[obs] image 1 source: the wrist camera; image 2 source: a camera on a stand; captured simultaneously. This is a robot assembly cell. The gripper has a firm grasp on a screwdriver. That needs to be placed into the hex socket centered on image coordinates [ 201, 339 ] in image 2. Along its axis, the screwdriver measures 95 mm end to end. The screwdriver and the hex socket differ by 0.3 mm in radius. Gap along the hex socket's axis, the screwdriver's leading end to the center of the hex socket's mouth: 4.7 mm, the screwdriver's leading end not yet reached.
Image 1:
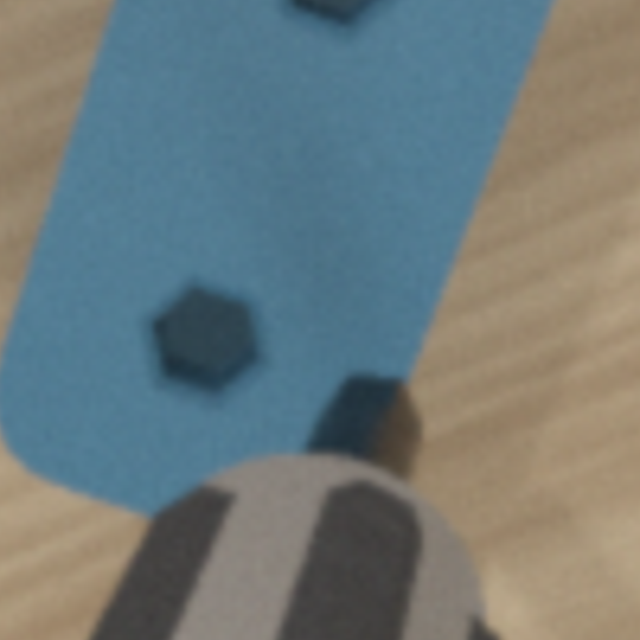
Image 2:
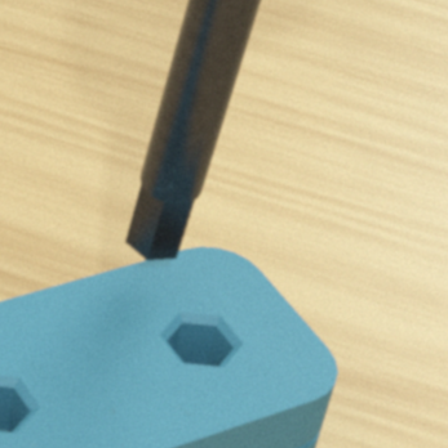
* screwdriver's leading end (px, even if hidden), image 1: (371, 419)
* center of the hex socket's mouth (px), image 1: (205, 343)
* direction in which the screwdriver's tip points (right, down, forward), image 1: [0.12, -0.38, 0.92]
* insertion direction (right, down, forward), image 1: [0.03, -0.41, 0.91]
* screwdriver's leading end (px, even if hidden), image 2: (153, 242)
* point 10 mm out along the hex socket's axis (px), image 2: (216, 274)
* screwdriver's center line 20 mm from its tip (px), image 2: (190, 116)
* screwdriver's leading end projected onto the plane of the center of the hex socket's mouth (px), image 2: (147, 272)
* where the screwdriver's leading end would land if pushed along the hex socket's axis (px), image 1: (370, 401)

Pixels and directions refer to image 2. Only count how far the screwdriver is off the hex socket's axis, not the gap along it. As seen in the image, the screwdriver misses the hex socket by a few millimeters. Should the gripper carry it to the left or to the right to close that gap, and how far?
To the right, 8 mm

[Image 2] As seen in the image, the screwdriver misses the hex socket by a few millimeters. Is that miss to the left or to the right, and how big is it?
To the left, 8 mm

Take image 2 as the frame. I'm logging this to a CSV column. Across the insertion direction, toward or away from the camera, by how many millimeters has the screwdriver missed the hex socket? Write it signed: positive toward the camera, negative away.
-9

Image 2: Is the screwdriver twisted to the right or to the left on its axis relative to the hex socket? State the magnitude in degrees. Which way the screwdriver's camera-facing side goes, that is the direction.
16 degrees right

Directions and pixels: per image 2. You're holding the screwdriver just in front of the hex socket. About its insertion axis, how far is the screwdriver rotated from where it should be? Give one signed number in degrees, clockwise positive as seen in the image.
-16°

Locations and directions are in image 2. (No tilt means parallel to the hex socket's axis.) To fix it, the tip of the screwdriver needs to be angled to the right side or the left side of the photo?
It needs to be angled to the right side.

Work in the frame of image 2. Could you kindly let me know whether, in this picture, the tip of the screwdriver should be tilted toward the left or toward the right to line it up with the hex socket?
The tip should be tilted toward the right.

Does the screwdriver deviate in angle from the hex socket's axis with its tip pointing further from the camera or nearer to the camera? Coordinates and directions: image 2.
further

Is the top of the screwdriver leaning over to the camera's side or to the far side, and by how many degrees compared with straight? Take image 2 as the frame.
To the camera's side, 4 degrees.

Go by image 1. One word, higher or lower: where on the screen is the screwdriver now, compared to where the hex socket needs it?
lower
